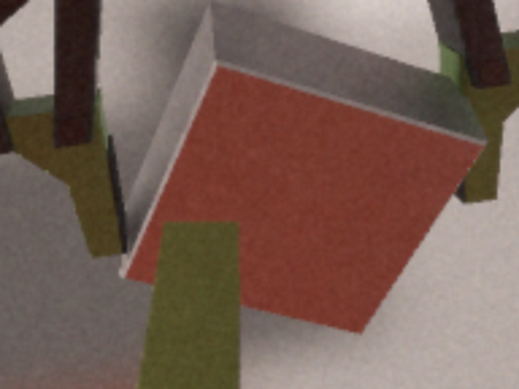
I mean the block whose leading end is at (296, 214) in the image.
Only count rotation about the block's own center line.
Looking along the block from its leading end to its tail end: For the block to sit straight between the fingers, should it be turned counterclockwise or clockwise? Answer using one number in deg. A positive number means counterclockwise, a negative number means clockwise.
26
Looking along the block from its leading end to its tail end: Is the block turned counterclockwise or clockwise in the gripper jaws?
Clockwise
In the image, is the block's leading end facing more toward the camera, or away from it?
Toward
